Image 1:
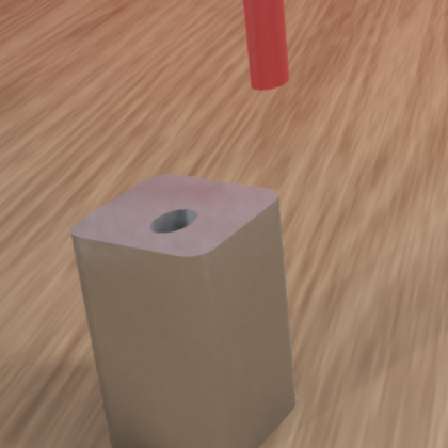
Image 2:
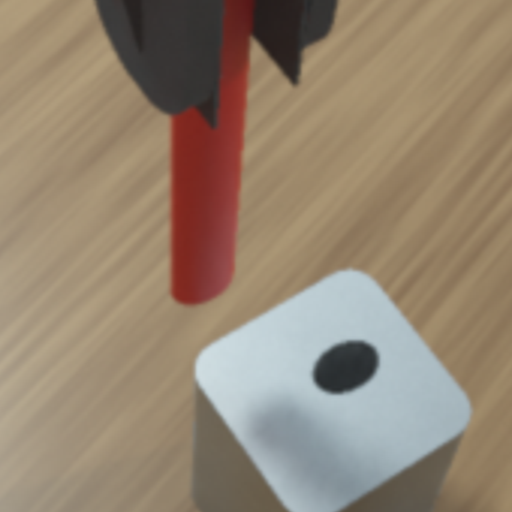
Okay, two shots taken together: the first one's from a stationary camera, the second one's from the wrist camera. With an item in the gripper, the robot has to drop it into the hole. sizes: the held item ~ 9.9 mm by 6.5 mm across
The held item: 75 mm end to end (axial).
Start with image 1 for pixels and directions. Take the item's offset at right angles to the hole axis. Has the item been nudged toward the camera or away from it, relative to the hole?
Away from it
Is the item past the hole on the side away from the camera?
Yes
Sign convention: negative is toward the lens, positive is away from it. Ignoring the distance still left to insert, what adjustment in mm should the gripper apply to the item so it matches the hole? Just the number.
-7.0
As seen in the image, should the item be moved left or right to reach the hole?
Left
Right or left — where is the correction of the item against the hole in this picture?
Left
